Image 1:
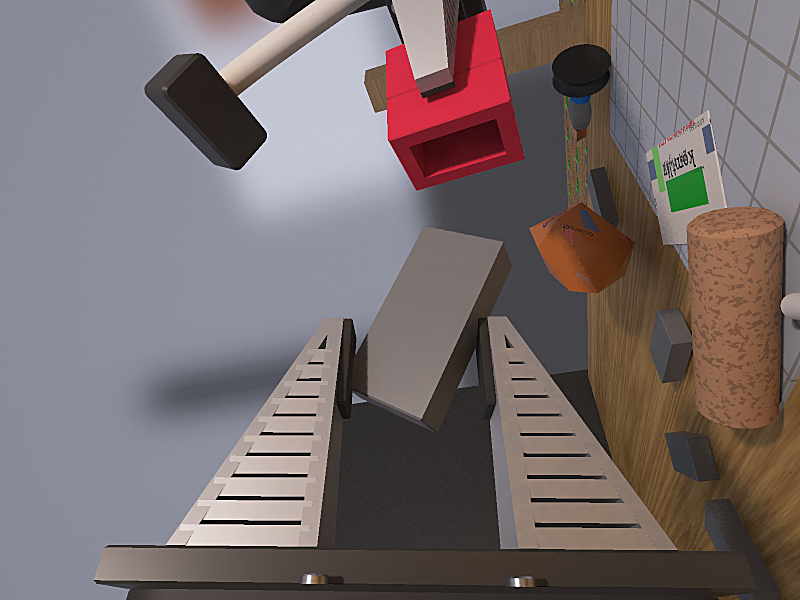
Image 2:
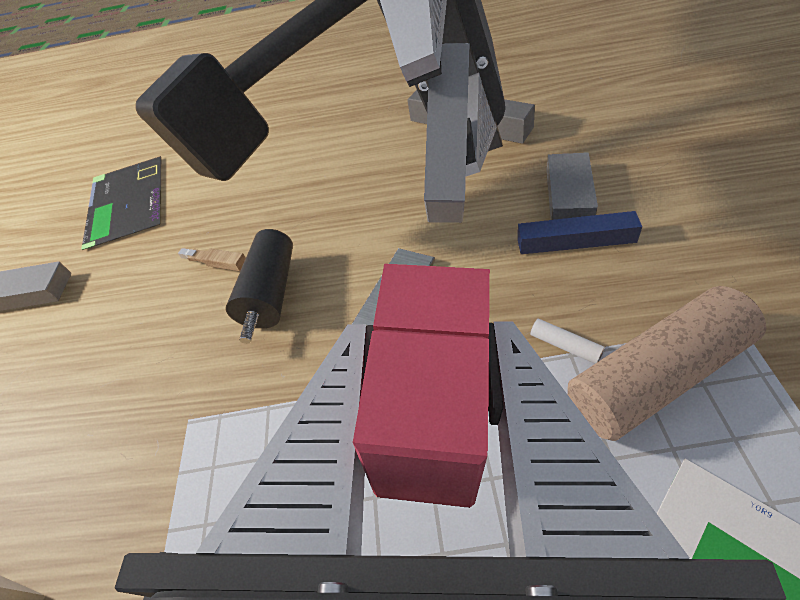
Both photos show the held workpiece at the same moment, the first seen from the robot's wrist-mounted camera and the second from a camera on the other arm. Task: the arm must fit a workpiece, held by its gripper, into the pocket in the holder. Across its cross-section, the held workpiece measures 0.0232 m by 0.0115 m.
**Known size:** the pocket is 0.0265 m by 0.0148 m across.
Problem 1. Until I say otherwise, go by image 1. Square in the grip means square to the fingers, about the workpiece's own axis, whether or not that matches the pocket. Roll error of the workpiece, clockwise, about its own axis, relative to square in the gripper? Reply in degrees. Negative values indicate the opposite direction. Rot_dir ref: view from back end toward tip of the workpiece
-22
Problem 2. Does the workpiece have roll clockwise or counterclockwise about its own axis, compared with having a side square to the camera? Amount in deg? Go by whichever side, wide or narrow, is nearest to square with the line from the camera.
28° counterclockwise
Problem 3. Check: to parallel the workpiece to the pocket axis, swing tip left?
yes
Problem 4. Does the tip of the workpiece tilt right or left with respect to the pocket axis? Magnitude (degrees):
29° right
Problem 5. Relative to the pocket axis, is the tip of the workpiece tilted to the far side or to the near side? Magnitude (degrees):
4° to the near side
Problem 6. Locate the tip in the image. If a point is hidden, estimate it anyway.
(468, 244)
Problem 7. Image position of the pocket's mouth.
(458, 150)
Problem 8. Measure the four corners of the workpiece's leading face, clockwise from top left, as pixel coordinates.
(426, 226), (502, 241), (510, 263), (438, 247)
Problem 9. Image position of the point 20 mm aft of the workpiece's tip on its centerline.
(437, 308)
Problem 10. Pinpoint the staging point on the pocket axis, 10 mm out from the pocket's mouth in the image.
(461, 175)
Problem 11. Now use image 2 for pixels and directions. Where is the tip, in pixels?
(444, 213)
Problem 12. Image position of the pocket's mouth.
(436, 308)
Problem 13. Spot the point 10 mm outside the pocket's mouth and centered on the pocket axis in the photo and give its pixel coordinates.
(439, 278)
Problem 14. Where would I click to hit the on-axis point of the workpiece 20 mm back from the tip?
(446, 150)
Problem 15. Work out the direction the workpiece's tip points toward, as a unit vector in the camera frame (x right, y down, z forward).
[-0.04, 0.99, -0.12]
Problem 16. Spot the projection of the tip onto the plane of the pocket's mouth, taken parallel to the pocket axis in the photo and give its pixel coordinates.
(436, 307)
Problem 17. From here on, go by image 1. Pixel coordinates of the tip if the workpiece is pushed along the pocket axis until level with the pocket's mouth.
(456, 150)
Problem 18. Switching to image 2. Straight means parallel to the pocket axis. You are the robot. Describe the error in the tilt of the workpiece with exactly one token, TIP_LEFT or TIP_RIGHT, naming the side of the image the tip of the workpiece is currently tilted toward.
TIP_RIGHT
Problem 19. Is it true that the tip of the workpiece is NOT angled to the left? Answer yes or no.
yes
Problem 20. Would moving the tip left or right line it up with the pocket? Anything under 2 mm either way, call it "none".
none
